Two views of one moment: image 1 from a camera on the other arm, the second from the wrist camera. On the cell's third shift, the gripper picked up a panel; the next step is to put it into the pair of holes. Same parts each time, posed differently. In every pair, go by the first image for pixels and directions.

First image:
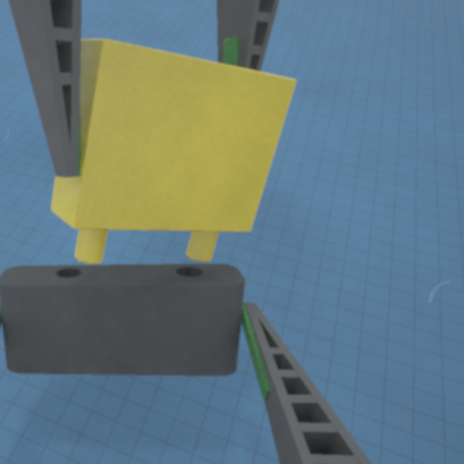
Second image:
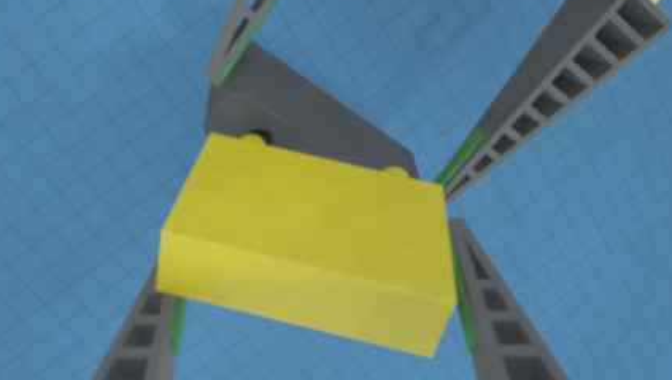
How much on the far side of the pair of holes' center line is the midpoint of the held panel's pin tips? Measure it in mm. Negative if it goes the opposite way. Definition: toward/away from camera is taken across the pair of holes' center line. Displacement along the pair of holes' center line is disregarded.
-9
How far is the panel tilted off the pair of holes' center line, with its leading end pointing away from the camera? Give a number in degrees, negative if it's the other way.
0

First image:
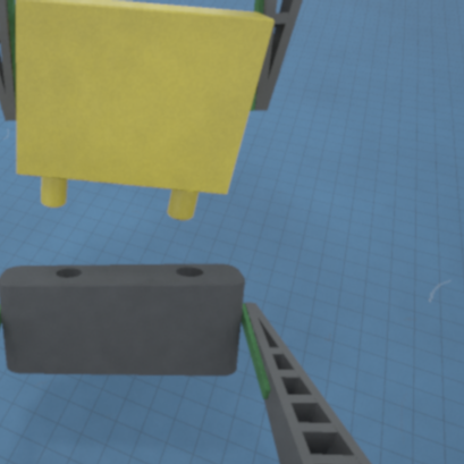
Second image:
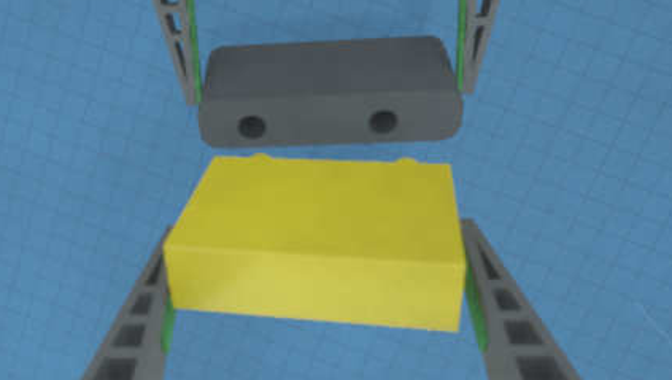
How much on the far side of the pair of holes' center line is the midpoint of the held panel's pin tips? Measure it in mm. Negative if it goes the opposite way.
-1
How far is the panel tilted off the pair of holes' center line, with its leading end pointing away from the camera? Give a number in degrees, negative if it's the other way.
+13

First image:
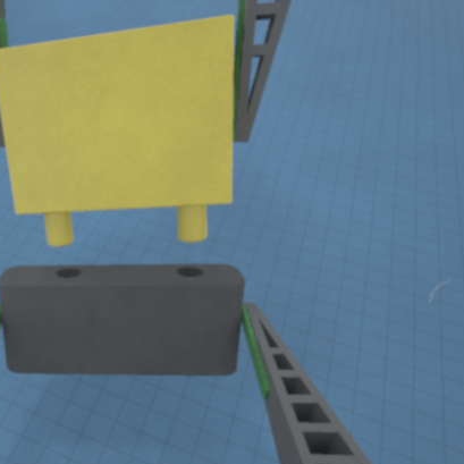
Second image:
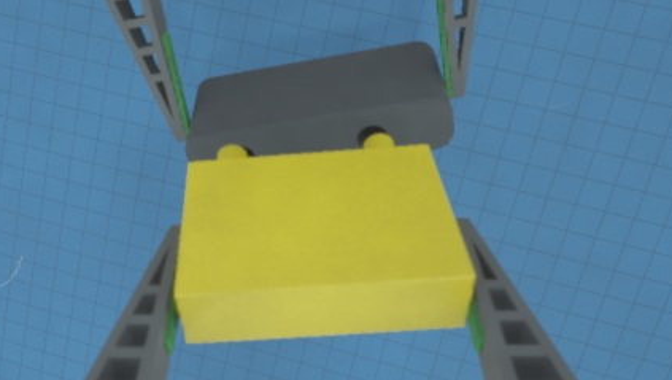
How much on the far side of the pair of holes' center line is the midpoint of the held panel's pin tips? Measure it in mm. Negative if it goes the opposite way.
-10
